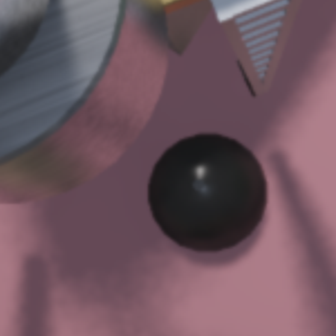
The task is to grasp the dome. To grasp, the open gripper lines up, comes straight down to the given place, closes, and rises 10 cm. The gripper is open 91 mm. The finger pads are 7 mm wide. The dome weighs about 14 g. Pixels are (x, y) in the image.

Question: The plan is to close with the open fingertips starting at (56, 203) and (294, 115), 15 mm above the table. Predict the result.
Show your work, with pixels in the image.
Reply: Way in: clear.
The fingers overlap it by 5 mm from their tips.
They meet a corner or a slope.
That's too steep for friction to hold.
Answer: It slips out of the fingers as they lift.
